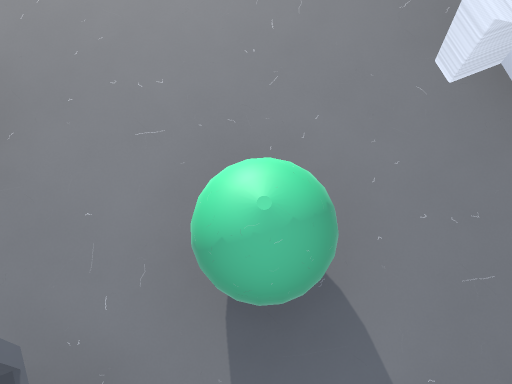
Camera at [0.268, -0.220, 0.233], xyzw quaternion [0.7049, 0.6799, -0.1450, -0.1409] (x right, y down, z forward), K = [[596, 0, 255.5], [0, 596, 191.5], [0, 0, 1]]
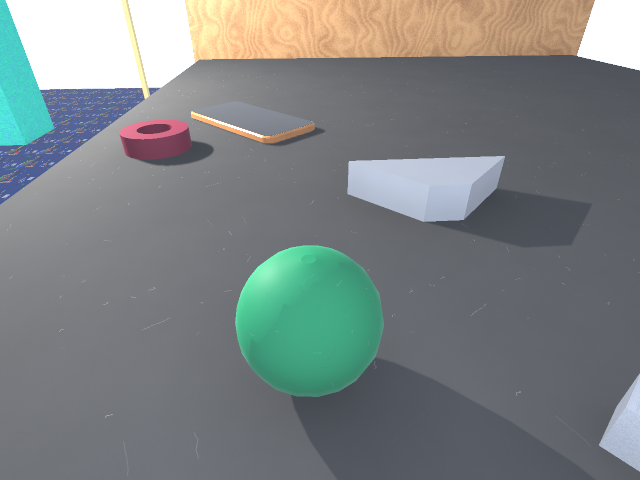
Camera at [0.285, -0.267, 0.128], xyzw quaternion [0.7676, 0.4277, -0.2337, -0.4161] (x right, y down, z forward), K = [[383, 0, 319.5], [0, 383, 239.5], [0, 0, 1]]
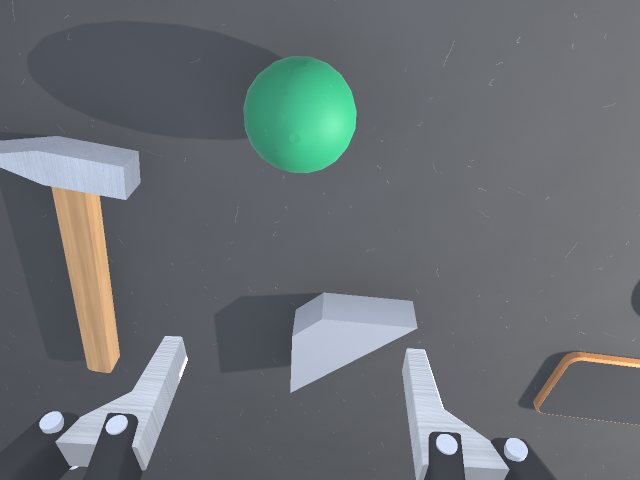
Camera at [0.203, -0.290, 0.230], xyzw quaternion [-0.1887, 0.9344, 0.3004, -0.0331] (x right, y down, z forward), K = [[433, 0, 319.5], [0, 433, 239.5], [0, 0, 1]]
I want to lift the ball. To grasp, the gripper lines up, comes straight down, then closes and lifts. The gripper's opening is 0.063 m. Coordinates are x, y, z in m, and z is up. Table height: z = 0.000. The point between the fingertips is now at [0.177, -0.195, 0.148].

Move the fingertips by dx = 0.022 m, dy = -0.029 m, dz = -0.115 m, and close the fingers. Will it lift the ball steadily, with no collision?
Yes.
